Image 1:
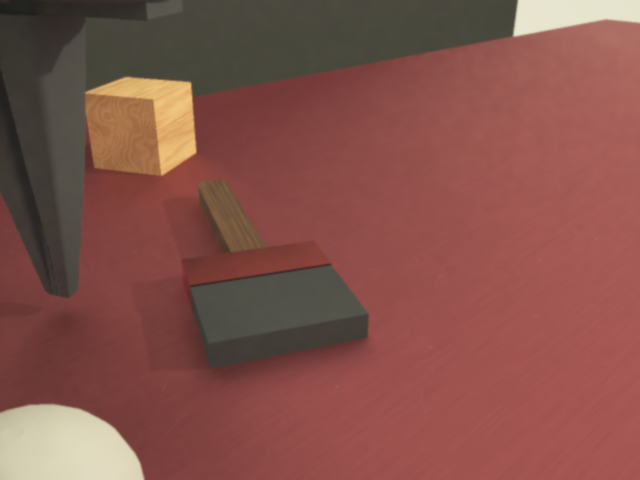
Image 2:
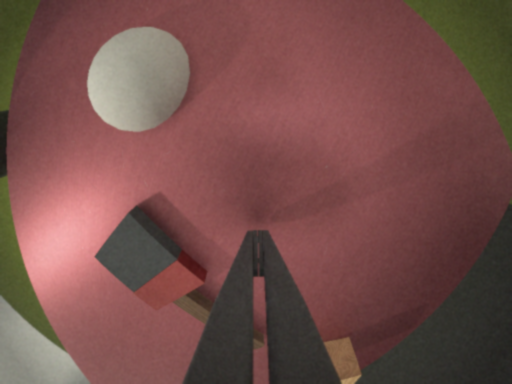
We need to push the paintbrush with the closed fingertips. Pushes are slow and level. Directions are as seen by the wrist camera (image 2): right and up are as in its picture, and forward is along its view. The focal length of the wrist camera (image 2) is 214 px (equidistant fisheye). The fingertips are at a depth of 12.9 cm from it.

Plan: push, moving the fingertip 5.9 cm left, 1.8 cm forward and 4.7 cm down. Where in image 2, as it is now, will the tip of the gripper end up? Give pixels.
(180, 285)

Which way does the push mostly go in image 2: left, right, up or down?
left

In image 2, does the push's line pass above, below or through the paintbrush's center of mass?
Through it

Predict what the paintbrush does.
It slides along with almost no turn.

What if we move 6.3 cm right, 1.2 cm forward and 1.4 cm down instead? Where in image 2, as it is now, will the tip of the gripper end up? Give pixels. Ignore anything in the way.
(345, 247)
